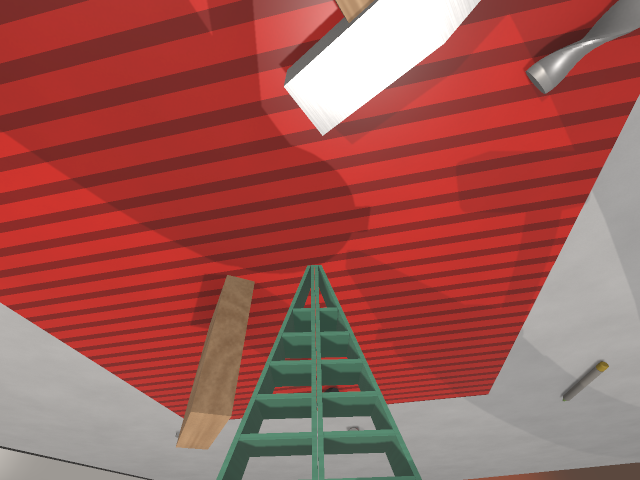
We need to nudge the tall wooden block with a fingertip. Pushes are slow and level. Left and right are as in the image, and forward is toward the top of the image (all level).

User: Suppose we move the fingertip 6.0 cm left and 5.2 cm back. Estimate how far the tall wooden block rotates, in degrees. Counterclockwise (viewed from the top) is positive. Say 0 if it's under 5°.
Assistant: 27
